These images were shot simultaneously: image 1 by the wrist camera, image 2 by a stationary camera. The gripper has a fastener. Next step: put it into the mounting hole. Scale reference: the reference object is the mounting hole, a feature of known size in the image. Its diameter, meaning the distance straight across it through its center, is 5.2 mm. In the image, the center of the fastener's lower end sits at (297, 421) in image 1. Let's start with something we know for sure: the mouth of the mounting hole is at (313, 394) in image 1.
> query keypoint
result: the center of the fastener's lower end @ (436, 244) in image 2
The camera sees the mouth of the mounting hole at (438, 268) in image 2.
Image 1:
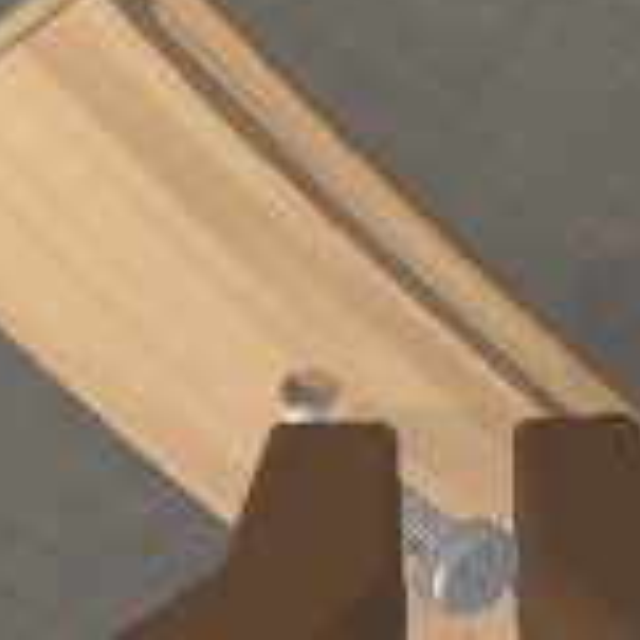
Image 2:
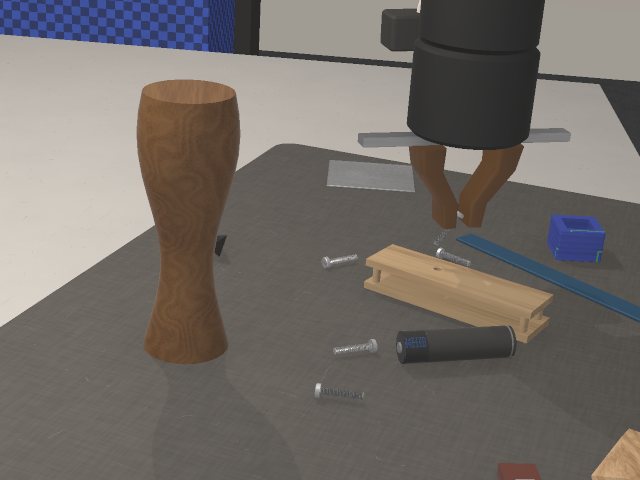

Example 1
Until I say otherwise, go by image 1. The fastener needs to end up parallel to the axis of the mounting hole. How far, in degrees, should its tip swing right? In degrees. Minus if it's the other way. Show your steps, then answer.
Tip at (297, 421)
20 mm back along its center line: (439, 544)
If it were straight, that would be at (277, 584)
The difference has a component of 158.2 px right
At about 14.4 px/mm, that's 158.2 / 14.4 = 11.0 mm
Its rear end leans asin(11.0 / 20) = 33° that way, so its tip points left
So: 33
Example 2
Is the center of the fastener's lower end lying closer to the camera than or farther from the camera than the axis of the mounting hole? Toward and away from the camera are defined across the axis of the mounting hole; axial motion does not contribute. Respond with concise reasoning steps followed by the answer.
Image 1: tip at (297, 421), mounting hole at (313, 394)
Image 2: tip at (436, 244), mounting hole at (438, 268)
Let g be the gap along the axis, d the offset away from image 1's camera, and s the offset to the right in image 1
s ≈ -1.1 mm
In image 1 it looks 2.5 mm out along the axis: 0.61 g + 0.79 d = 2.5
In image 2 it looks 15.0 mm out along the axis: 0.92 g - 0.39 d + 0.11 s = 15.0
Solving: g = 13.4 mm, d = -7.2 mm
So: Closer
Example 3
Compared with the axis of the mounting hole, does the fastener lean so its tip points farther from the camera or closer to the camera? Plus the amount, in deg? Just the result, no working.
Farther, 9°
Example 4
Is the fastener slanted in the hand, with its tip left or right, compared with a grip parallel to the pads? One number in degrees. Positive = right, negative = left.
-34
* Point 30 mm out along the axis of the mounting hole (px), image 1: (288, 619)
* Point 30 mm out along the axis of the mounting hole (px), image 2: (443, 224)
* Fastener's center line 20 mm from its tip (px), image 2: (454, 218)
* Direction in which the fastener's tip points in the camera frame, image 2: [-0.58, 0.81, 0.12]
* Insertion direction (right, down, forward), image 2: [-0.06, 0.92, 0.38]
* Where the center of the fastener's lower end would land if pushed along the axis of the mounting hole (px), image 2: (433, 263)
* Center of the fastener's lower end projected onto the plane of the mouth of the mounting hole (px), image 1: (308, 332)
